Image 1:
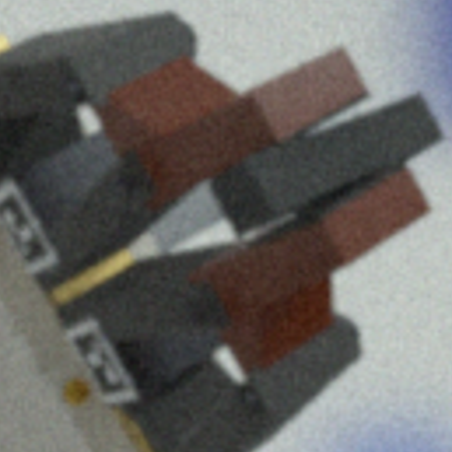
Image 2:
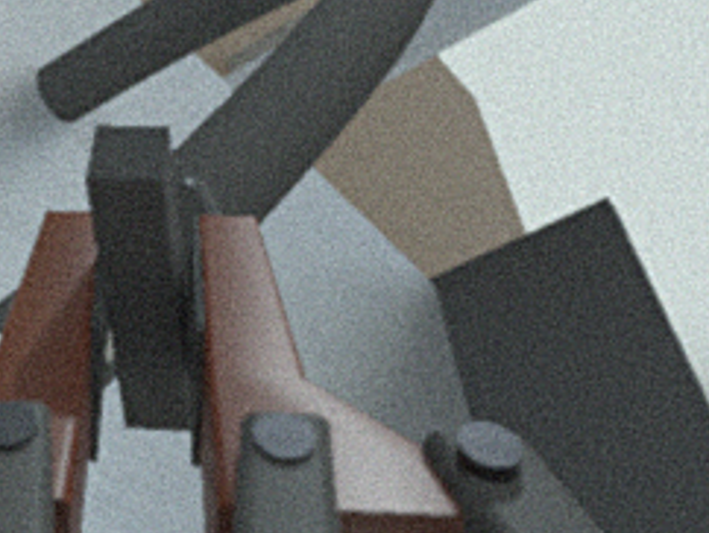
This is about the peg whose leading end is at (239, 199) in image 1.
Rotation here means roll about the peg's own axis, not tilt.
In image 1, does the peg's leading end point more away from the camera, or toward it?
toward
